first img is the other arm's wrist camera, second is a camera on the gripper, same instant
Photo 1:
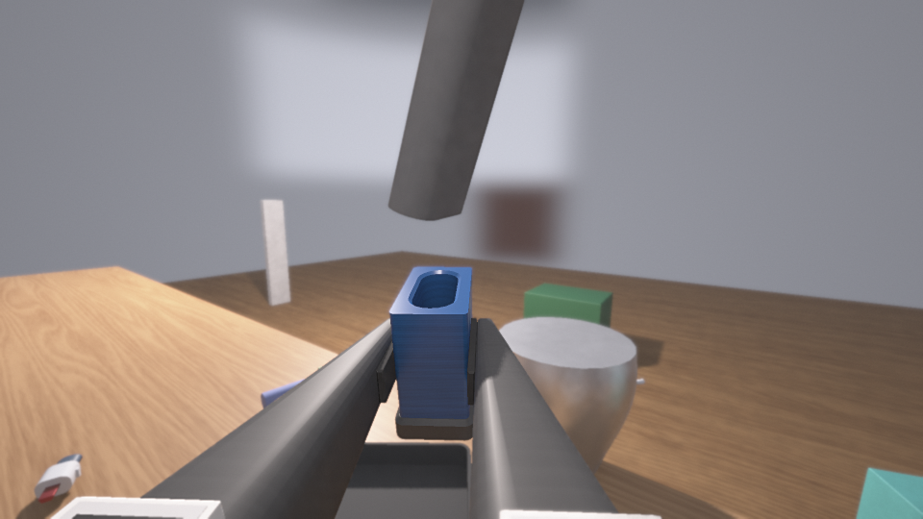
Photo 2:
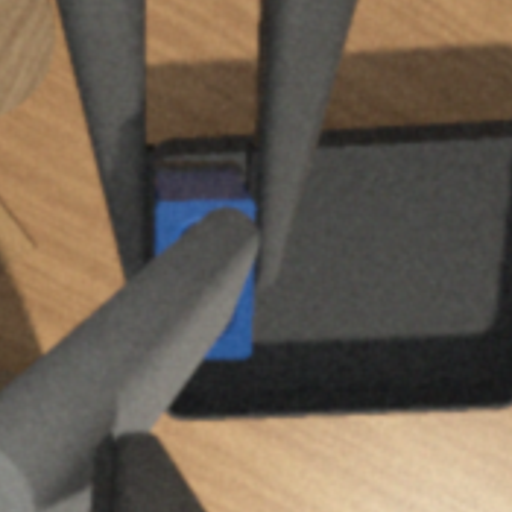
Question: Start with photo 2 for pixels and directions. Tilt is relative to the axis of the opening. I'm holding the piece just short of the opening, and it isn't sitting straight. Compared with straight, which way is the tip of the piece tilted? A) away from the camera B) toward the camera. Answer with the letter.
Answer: A
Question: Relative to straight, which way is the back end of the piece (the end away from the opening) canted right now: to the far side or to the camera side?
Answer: Camera side
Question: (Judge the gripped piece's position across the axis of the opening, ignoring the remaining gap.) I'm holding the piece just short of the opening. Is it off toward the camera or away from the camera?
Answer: It's off toward the camera.
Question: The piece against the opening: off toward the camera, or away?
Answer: toward the camera
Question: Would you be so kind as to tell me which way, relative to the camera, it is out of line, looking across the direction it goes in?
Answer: Toward the camera
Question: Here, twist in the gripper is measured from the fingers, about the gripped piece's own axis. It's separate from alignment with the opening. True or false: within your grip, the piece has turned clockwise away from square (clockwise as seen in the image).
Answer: True
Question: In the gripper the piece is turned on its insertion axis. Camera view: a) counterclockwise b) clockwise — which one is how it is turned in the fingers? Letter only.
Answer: b
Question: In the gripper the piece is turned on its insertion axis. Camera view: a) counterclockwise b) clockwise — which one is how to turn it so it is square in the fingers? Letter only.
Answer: a
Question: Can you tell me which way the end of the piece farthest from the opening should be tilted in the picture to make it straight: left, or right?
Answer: Right
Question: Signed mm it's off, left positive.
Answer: -2.1 mm
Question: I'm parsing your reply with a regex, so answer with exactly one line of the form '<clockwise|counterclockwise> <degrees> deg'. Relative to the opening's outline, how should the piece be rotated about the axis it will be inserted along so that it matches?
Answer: counterclockwise 19 deg
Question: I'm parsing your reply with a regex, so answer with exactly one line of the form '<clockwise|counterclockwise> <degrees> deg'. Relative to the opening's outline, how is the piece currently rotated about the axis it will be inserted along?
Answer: clockwise 19 deg
